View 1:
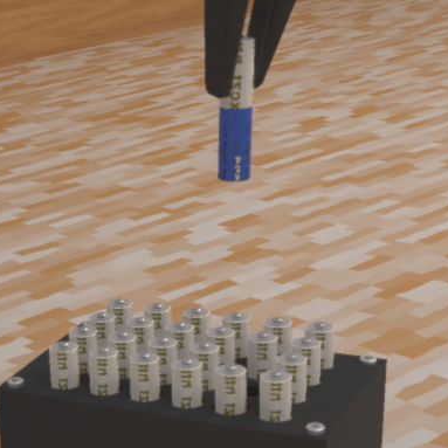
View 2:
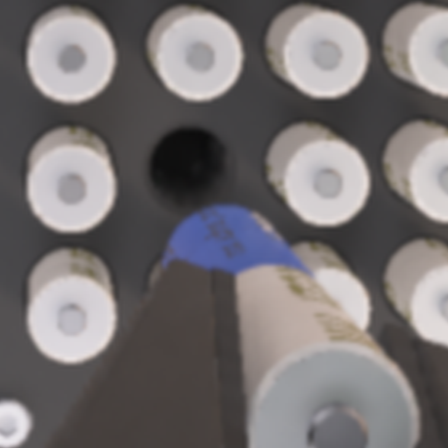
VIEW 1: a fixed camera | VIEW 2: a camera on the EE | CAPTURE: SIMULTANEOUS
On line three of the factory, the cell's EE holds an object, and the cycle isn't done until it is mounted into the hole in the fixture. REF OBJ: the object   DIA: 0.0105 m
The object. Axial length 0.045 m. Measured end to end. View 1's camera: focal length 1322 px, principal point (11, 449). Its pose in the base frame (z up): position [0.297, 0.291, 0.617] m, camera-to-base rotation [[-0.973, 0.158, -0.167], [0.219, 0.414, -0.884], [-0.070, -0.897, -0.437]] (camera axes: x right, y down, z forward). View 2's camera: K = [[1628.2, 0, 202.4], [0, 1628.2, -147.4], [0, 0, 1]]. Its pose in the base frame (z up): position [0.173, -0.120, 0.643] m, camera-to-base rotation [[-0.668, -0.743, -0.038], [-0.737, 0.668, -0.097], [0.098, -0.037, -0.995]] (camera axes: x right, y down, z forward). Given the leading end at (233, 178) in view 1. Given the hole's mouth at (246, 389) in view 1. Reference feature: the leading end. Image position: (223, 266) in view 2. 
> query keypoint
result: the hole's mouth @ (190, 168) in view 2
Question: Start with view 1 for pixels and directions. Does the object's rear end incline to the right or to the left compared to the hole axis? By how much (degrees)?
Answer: 1° right

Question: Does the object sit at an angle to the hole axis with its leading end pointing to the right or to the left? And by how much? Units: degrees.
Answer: 1° left

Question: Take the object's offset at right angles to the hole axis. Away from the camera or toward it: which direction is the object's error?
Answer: Toward the camera.

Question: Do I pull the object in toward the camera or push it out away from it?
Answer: Push it out away from the camera, 3 mm.

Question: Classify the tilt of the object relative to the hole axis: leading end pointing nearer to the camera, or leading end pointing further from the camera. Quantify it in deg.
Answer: 2° nearer

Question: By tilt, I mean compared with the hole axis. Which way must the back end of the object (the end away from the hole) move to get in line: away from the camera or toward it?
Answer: Toward it
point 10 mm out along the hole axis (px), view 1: (247, 363)
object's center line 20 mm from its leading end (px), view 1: (235, 116)
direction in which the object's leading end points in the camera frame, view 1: [0.04, 0.91, 0.41]
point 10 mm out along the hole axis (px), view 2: (197, 180)
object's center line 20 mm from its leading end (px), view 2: (263, 326)
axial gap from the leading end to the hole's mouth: 76 mm
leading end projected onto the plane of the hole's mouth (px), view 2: (159, 142)
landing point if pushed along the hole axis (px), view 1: (233, 392)
